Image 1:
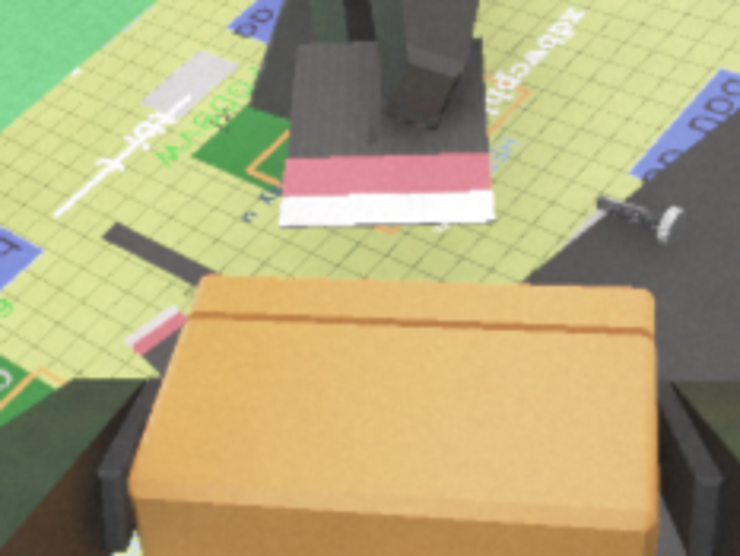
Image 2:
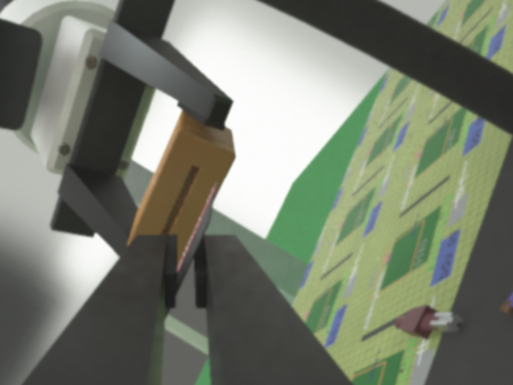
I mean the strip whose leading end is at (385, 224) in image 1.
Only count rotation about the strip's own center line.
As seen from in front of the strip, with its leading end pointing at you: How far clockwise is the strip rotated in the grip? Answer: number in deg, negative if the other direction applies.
-23
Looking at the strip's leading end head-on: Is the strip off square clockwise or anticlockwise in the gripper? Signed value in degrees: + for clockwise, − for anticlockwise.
-23
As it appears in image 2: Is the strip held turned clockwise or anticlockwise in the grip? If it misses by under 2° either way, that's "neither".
Clockwise
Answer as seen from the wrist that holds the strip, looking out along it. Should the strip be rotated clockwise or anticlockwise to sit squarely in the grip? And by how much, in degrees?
Anticlockwise, 23°
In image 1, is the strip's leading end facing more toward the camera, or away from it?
Toward
